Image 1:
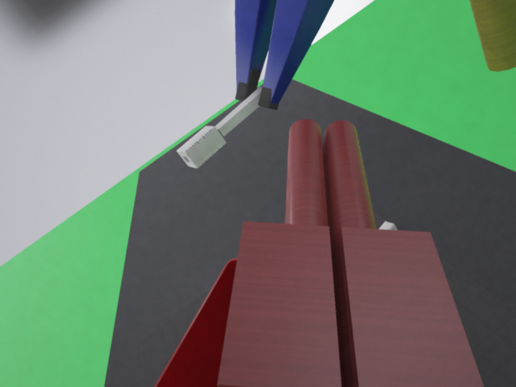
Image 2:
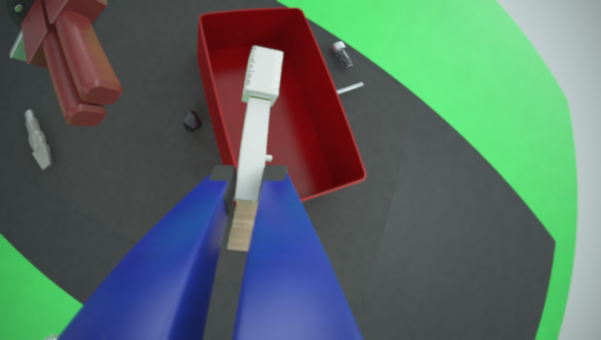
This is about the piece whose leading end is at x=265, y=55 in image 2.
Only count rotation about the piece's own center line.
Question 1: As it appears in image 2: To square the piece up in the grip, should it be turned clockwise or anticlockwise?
anticlockwise

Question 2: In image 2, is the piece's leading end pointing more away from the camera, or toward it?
away

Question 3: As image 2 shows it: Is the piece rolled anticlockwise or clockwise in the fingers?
clockwise

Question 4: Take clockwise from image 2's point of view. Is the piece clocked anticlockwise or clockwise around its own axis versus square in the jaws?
clockwise
